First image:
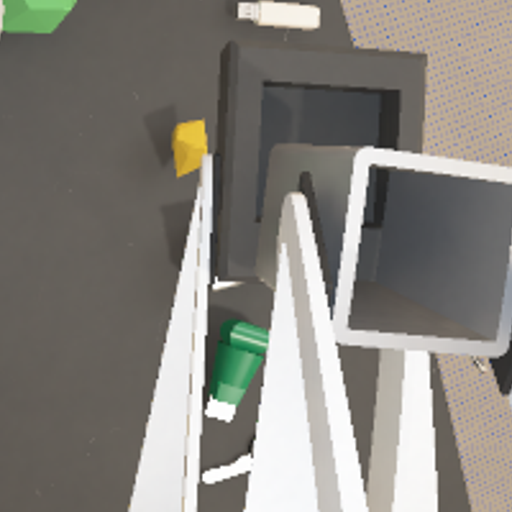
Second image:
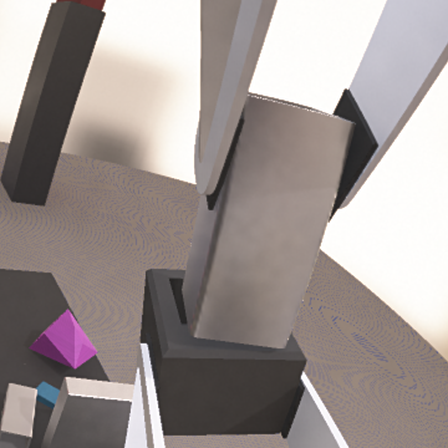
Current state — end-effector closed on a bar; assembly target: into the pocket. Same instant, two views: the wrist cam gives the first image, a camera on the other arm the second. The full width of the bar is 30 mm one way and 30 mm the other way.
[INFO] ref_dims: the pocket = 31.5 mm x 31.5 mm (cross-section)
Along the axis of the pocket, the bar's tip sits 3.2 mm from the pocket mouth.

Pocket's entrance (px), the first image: x=329, y=155
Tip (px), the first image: x=328, y=219
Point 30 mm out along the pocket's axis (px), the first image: x=357, y=158
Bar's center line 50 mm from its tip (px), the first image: x=401, y=243
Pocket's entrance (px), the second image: x=219, y=301
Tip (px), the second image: x=231, y=315
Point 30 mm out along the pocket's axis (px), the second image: x=234, y=219
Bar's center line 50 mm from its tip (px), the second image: x=271, y=160
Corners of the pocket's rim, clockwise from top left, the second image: x=168, y=277, x=250, y=281, x=276, y=329, x=181, y=325
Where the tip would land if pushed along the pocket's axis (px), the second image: x=229, y=324
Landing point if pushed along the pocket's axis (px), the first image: x=326, y=218

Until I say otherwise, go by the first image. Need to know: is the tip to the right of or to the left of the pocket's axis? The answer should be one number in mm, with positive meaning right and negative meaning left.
-0.6

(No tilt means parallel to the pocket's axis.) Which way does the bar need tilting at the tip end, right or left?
Right

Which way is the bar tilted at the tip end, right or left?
Left

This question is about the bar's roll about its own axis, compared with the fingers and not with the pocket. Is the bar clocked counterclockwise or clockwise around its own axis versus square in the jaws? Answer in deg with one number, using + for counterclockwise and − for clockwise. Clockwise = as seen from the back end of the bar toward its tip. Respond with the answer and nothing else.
-4

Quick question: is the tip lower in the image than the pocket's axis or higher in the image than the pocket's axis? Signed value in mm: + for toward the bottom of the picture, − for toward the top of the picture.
13.9

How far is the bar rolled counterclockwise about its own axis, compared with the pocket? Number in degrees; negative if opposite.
-4

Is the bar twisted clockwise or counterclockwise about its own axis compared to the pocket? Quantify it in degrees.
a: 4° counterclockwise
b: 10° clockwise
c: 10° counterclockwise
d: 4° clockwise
d

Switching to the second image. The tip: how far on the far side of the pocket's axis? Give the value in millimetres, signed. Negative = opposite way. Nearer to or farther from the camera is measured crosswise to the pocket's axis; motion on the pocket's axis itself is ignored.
-13.1

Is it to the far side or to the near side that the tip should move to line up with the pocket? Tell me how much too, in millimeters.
Far side, 13.1 mm

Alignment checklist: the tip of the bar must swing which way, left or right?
right

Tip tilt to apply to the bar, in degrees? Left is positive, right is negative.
-4°
